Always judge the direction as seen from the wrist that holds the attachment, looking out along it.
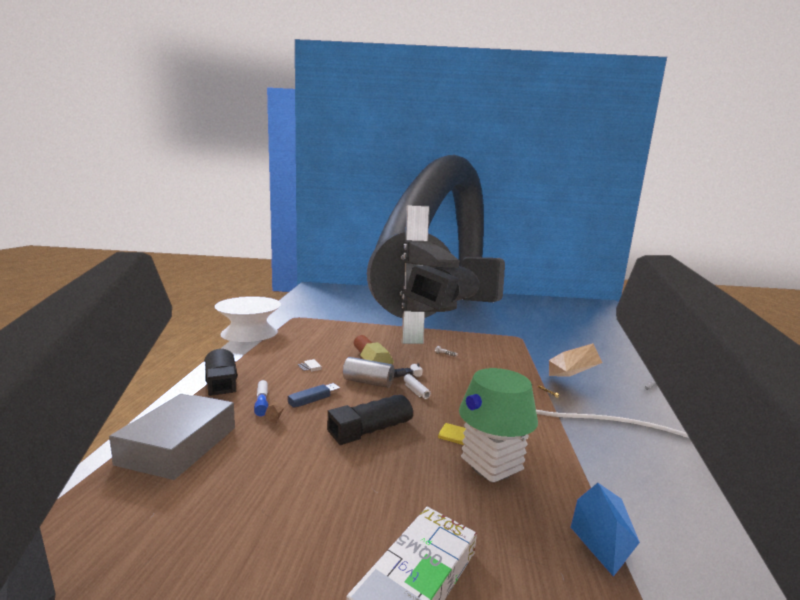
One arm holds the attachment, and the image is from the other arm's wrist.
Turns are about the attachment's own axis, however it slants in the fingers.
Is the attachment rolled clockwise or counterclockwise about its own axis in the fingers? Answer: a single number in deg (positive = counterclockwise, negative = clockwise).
17.2
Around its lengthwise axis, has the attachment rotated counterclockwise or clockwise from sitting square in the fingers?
counterclockwise
